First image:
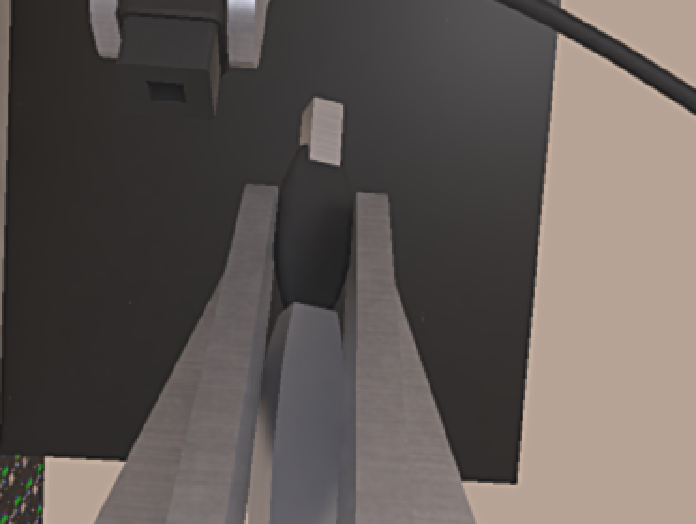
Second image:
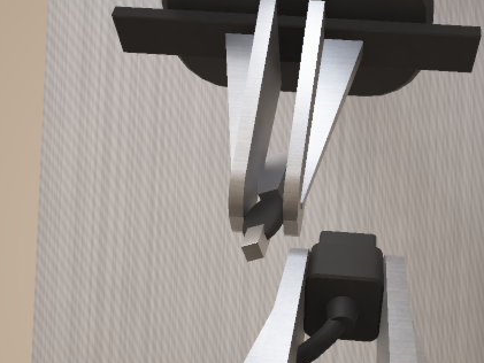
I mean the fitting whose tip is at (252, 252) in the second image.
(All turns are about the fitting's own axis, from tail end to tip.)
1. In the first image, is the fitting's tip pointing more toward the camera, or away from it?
away

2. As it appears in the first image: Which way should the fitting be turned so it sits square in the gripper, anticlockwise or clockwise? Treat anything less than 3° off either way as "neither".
anticlockwise
